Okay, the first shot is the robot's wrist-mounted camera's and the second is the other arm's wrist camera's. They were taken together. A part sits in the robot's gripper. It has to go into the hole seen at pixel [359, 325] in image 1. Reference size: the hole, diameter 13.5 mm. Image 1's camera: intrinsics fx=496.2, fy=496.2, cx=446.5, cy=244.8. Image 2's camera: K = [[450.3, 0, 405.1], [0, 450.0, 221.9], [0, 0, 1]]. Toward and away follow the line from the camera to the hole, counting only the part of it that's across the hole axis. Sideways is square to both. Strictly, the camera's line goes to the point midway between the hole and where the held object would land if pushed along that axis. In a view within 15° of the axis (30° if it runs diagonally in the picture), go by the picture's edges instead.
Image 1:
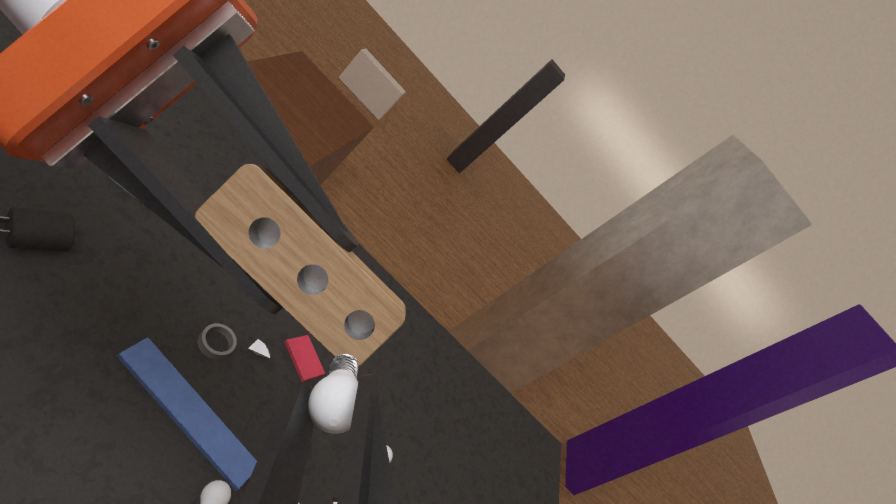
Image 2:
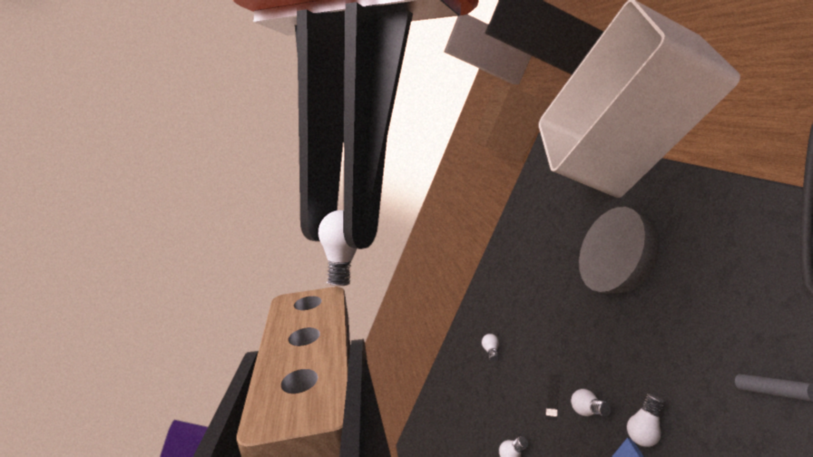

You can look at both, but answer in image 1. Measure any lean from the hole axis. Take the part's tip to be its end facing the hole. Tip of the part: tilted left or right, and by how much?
Left by 7.2°

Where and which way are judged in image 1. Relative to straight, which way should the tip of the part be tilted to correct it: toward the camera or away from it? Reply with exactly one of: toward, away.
away

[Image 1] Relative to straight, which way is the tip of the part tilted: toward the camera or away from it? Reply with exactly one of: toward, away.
toward

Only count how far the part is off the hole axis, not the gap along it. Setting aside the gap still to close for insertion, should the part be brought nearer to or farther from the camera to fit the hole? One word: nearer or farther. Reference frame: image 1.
nearer

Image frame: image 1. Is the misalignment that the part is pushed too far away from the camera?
Yes
